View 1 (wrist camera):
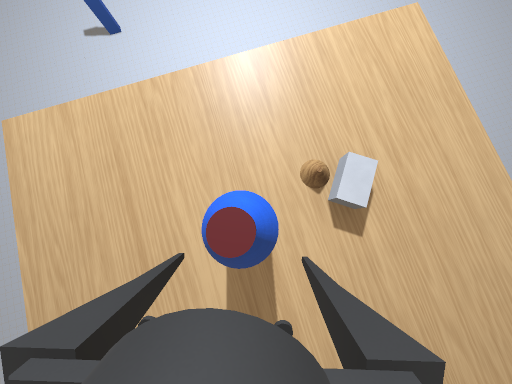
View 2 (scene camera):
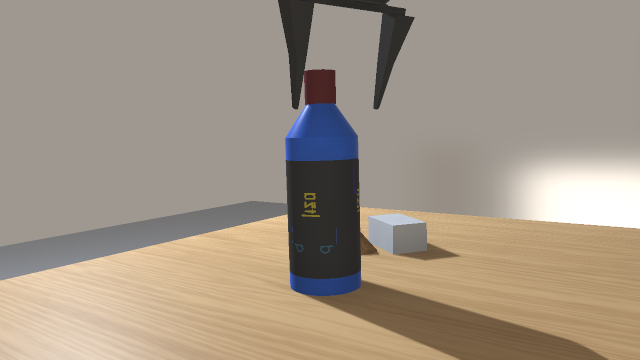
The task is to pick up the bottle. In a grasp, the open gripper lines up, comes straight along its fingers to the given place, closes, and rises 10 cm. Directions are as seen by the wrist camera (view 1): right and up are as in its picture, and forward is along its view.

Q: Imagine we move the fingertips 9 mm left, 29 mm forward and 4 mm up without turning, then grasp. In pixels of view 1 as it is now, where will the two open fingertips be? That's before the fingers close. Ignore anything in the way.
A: [186, 239] and [283, 241]

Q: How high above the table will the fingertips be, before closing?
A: 132 mm

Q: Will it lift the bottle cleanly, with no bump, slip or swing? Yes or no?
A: Yes

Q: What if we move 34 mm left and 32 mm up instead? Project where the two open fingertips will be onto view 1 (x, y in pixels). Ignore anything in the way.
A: [136, 210] and [253, 213]

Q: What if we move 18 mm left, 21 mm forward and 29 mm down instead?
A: [172, 282] and [274, 285]

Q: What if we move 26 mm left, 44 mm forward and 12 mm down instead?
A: [174, 252] and [263, 255]

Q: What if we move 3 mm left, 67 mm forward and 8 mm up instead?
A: [204, 227] and [283, 229]

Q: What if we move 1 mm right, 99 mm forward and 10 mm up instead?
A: [215, 221] and [283, 223]

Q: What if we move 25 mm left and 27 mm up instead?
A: [149, 217] and [266, 220]
